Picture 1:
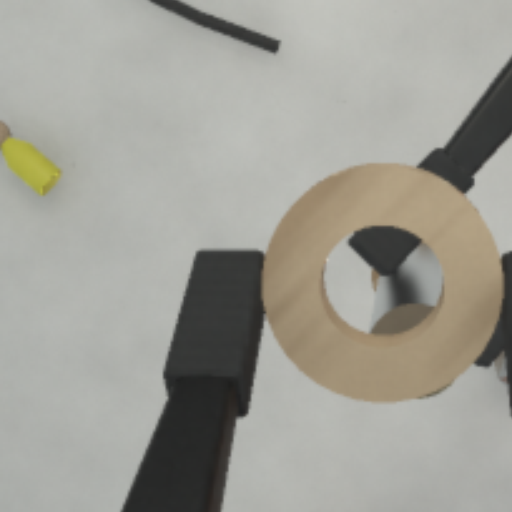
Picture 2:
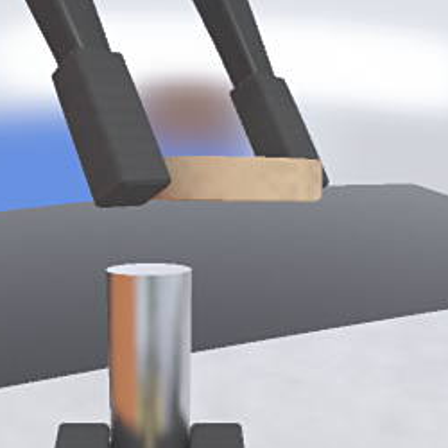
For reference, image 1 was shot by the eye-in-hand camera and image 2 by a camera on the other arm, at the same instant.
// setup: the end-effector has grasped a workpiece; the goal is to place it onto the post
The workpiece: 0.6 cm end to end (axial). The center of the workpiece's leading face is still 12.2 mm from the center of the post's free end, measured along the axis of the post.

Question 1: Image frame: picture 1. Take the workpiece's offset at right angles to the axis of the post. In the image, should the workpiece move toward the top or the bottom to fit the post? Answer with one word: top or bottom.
bottom
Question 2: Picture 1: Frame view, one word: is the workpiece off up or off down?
up
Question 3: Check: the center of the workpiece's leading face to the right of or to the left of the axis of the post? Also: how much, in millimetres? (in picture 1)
4.2 mm left
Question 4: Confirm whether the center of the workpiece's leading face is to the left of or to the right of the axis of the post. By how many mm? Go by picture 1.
4.2 mm left
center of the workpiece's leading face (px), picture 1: (383,277)
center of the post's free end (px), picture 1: (415,351)
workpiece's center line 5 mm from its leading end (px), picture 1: (382,285)
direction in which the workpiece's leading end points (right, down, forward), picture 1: [0.00, -0.10, 0.99]
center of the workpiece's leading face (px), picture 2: (225,197)
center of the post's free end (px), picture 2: (148,269)
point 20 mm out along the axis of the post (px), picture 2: (148,148)
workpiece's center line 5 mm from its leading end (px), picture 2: (225,165)
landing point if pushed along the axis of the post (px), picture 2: (224,274)
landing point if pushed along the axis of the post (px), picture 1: (385,261)
